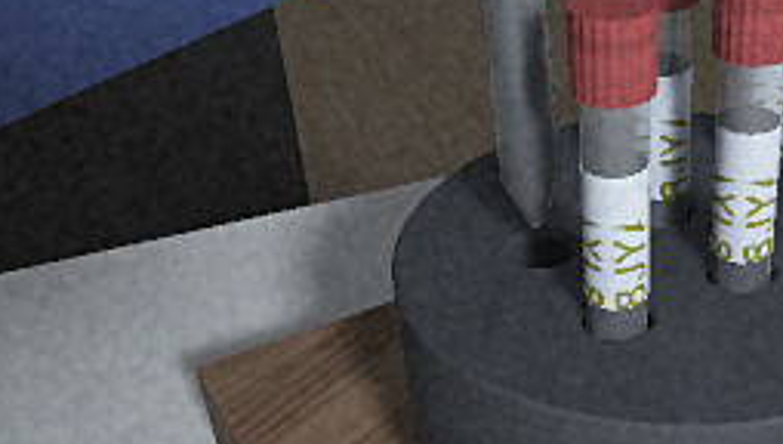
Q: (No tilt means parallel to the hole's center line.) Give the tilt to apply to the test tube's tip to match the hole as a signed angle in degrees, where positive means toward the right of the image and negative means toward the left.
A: -2°
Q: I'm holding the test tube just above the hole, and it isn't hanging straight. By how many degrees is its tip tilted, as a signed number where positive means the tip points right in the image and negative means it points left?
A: 2°
